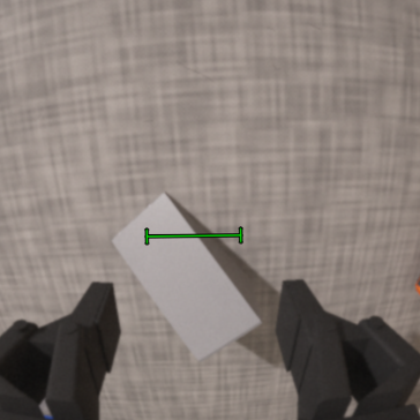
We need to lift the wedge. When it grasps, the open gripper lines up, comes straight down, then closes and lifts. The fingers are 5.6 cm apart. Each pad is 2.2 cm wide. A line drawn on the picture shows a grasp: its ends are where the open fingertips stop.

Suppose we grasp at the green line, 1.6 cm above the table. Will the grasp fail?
Yes.
